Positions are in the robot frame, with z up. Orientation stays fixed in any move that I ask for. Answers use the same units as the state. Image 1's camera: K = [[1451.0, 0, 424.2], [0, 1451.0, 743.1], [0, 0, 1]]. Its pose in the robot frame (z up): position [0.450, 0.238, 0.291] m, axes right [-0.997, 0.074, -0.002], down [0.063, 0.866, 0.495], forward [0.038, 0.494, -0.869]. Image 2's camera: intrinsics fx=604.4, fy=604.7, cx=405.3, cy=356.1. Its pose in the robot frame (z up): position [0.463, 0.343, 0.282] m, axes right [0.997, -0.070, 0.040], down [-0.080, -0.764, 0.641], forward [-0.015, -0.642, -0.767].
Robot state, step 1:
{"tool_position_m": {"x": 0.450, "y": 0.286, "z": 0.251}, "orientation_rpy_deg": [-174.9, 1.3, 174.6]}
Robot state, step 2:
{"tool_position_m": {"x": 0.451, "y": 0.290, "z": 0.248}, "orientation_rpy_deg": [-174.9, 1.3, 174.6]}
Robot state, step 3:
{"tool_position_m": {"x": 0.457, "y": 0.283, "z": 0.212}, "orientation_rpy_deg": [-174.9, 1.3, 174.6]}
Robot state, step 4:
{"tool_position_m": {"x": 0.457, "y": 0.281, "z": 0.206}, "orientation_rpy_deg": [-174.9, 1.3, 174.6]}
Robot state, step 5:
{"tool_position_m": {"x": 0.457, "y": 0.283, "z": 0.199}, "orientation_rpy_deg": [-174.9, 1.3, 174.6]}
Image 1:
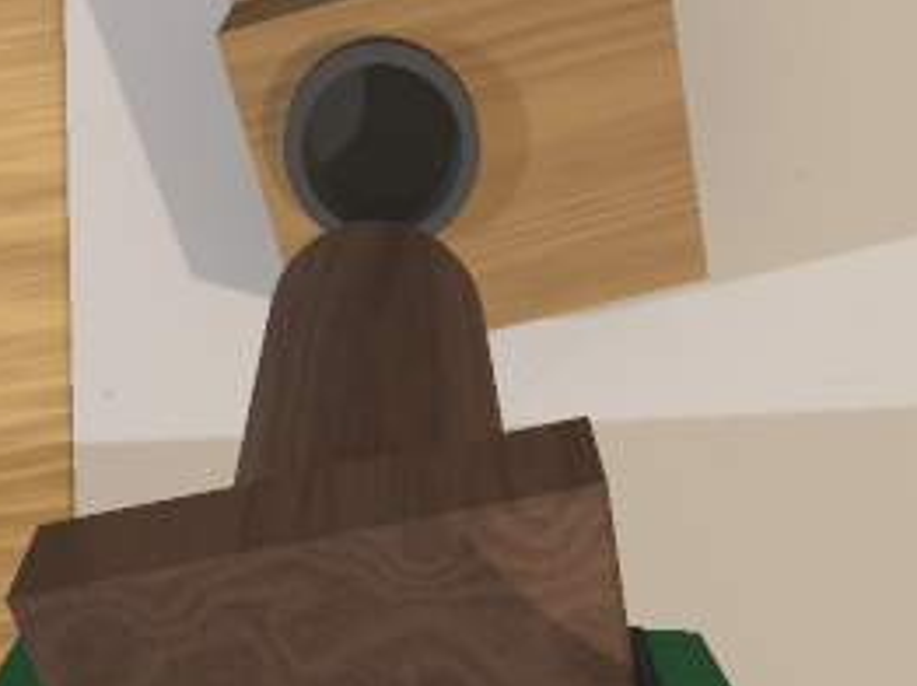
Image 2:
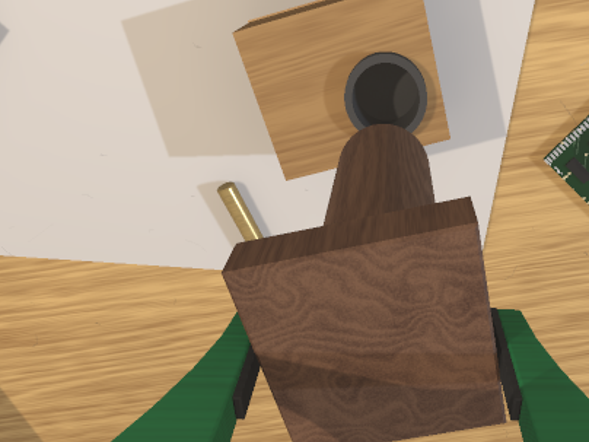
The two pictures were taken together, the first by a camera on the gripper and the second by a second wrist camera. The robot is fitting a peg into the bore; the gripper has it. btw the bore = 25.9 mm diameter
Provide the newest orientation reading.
[-174.9, 1.3, 174.6]

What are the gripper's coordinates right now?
{"x": 0.457, "y": 0.283, "z": 0.199}
